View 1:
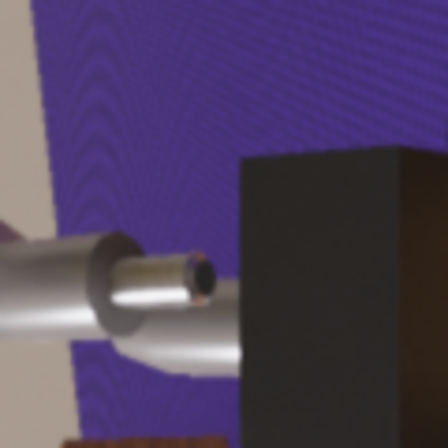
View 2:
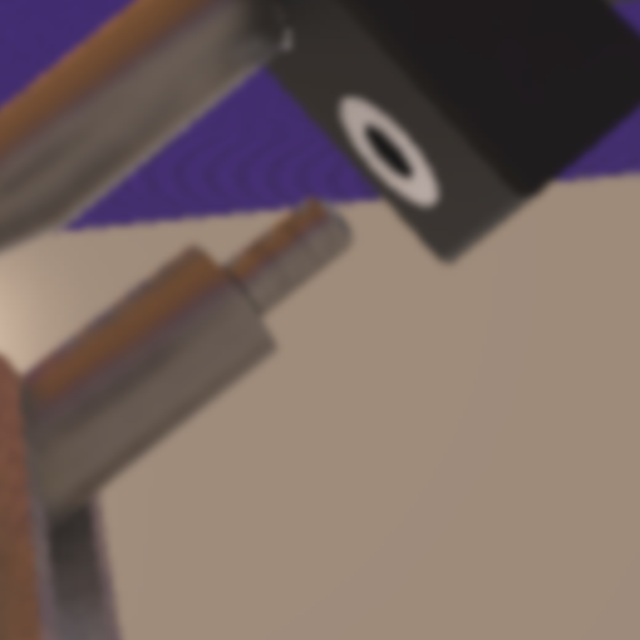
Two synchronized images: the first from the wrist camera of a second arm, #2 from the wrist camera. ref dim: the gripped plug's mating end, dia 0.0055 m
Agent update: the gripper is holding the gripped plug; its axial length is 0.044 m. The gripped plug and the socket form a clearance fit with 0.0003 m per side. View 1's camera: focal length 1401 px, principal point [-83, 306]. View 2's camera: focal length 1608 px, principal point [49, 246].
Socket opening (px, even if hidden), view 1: [293, 330]
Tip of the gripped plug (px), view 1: [205, 278]
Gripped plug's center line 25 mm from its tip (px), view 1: [22, 291]
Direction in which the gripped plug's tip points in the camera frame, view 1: [0.69, -0.04, -0.73]
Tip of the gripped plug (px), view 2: [336, 217]
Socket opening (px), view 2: [388, 151]
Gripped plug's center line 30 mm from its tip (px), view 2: [51, 439]
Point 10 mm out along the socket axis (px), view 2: [303, 223]
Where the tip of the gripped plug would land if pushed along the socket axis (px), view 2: [415, 151]
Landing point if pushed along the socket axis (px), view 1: [284, 277]
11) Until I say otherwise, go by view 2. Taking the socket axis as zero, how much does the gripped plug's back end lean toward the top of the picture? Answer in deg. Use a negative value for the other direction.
2.0
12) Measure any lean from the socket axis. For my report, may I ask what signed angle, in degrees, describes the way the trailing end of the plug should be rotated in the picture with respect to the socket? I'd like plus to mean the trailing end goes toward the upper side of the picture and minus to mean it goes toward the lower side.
-2.0°
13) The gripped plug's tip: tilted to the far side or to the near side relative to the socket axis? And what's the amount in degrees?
Near side, 2.6 degrees
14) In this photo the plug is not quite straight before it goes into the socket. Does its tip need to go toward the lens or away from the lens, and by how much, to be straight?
Away from the lens, 2.6°
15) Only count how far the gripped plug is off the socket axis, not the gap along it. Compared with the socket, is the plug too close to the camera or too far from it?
Too close
